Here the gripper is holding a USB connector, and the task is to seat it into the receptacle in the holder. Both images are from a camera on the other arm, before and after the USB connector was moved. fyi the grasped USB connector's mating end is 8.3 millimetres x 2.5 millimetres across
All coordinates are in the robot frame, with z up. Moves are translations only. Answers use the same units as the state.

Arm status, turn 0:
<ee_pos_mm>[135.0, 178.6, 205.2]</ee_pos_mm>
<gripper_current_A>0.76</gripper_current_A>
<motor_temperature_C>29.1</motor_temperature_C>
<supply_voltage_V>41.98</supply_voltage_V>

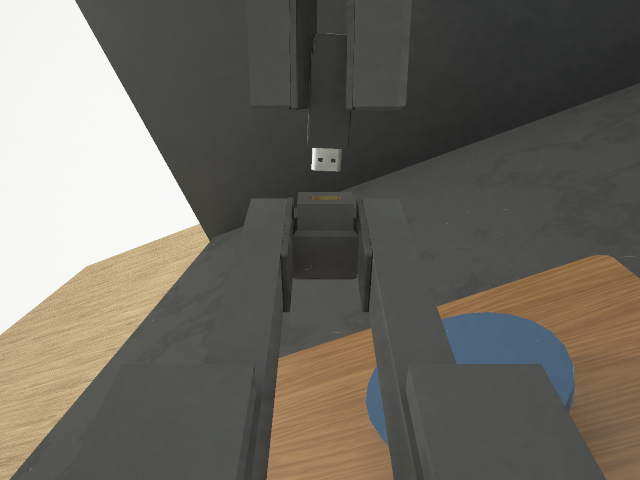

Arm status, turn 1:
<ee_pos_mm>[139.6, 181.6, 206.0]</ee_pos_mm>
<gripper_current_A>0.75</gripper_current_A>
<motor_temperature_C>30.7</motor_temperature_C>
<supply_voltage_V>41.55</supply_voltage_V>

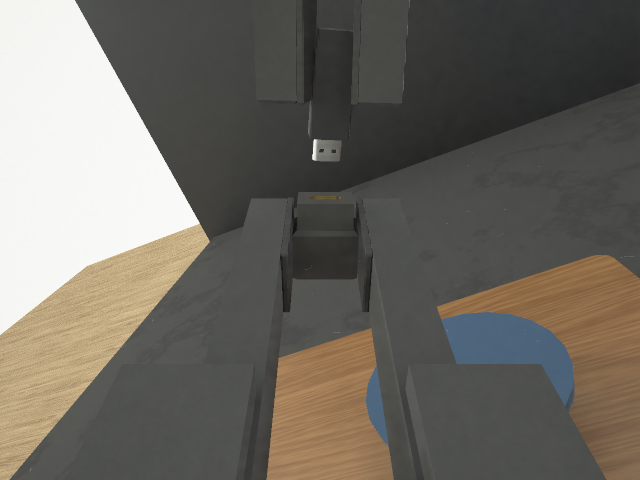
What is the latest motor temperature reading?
30.7 C
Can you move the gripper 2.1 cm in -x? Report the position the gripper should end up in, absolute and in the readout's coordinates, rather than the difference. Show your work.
Now at [139.6, 181.6, 206.0]
Move by [-21.0, 0.0, 0.0]
x: 139.6 - 21.0 = 118.6
y: 181.6 + 0.0 = 181.6
z: 206.0 + 0.0 = 206.0
Answer: [118.6, 181.6, 206.0]
